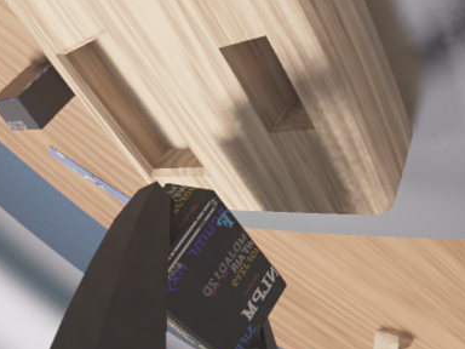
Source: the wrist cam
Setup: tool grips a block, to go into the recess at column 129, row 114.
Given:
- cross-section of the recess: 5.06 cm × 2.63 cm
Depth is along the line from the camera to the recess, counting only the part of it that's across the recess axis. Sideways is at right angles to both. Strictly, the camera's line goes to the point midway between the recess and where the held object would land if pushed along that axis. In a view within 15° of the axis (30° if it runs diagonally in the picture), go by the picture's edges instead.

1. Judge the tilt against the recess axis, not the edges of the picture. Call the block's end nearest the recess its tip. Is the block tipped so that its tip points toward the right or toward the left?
Its tip points toward the right.

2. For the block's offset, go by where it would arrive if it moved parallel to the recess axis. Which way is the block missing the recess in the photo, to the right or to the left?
It's missing it to the right.

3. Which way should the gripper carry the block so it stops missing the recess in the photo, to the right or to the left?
It should carry it to the left.

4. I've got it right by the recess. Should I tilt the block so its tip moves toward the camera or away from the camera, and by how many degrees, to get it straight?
Tip away from the camera, 6.3°

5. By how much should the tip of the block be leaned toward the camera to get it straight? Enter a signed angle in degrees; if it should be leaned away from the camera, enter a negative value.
-6.3°

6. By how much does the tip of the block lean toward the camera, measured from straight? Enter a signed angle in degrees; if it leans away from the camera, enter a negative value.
6.3°
